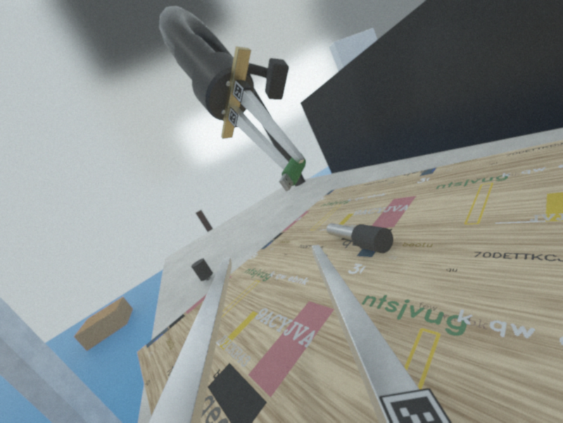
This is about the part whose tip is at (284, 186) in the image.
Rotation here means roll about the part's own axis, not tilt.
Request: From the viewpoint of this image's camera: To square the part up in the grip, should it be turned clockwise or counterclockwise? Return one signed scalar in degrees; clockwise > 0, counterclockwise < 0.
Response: -32
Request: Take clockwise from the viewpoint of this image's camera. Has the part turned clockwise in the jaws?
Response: yes
